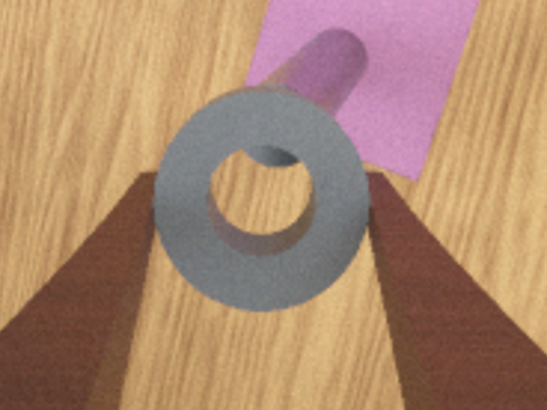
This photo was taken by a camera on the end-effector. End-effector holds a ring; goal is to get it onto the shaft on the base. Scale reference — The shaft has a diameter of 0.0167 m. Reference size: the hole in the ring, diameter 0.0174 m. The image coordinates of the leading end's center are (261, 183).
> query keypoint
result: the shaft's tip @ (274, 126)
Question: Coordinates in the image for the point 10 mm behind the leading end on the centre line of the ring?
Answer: (261, 194)
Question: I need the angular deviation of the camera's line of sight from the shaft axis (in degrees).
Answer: 22
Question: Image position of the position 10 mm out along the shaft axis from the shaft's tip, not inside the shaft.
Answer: (260, 141)
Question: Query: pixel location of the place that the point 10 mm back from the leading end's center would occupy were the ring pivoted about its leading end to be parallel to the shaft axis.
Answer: (245, 204)
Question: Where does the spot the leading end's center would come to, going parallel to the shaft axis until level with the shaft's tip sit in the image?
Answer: (283, 155)
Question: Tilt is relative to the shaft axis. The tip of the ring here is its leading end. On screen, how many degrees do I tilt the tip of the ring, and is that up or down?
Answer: 10°, up
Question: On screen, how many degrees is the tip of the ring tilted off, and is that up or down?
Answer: 10°, down
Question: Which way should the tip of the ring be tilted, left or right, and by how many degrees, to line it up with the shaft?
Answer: Right, 15 degrees
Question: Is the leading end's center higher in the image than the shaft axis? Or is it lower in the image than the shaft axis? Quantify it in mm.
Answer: 5.6 mm lower
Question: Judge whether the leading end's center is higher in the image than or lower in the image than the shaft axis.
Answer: lower
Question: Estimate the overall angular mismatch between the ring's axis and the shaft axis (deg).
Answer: 18
